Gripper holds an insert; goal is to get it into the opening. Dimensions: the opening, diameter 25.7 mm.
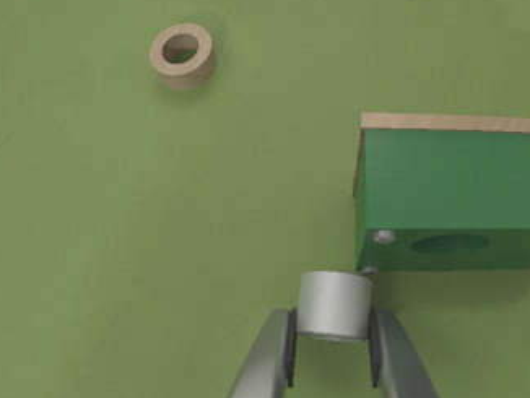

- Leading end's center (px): (337, 279)
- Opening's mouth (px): (450, 245)
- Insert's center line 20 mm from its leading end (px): (331, 334)
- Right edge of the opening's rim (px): (489, 243)
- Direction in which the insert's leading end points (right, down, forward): [0.11, -0.94, 0.33]
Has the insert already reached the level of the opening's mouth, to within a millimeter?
No
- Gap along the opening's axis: 5.6 mm
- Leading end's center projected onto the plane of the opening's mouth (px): (337, 264)
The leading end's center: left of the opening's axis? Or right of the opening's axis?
Left
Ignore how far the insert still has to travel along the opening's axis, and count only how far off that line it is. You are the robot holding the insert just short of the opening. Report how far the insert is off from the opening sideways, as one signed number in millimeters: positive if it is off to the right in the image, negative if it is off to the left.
-38.5 mm
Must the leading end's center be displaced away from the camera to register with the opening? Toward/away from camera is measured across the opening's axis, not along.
No
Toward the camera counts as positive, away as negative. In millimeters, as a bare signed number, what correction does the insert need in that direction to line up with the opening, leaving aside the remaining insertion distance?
22.9
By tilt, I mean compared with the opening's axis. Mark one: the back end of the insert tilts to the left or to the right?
left
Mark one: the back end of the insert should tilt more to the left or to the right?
right
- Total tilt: 6 degrees
